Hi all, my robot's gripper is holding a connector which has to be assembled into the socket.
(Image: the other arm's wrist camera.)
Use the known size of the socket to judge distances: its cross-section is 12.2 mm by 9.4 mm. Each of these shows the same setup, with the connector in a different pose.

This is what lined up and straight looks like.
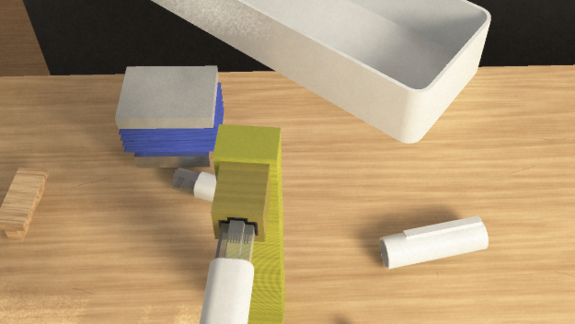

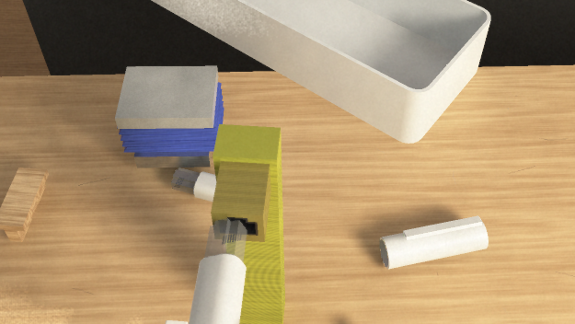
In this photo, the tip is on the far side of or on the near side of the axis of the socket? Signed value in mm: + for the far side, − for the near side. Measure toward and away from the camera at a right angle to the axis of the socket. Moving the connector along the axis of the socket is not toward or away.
0
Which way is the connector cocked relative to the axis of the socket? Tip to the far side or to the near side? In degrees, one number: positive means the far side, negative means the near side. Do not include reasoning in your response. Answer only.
4
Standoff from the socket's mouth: 1 mm
